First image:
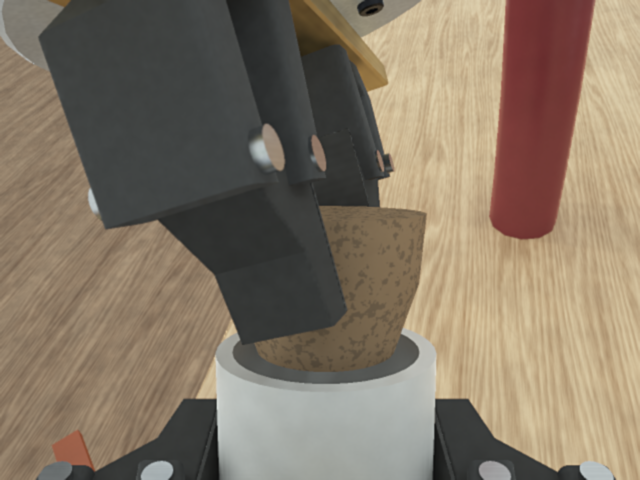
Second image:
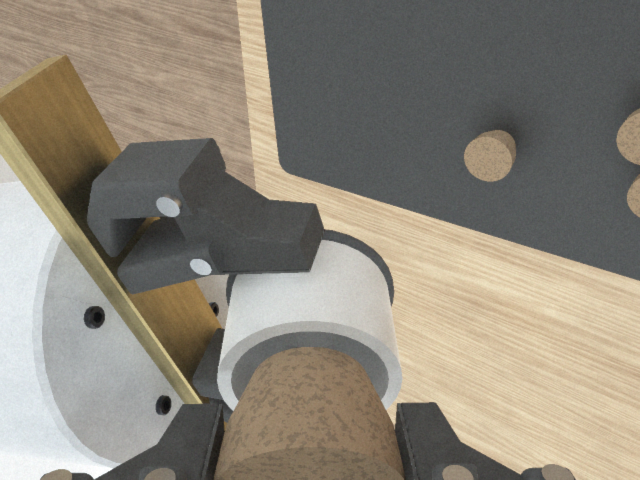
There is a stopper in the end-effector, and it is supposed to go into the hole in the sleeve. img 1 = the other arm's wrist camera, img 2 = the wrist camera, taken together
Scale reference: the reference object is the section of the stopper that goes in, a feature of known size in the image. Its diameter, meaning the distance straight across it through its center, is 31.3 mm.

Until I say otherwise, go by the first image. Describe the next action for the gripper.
It's lined up and straight, so slide it straight in.
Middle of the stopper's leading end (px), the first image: (325,346)
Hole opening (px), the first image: (325,346)
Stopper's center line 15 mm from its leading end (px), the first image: (325,260)
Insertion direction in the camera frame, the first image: [0.00, 0.99, 0.14]
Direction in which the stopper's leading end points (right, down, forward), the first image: [0.00, 0.99, 0.14]
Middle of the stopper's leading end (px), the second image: (310,385)
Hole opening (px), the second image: (310,384)
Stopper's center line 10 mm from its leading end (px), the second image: (310,429)
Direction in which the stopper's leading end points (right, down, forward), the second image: [-0.02, -0.62, 0.78]
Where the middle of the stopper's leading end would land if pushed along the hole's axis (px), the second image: (310,384)
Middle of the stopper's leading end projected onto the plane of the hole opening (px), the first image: (325,346)
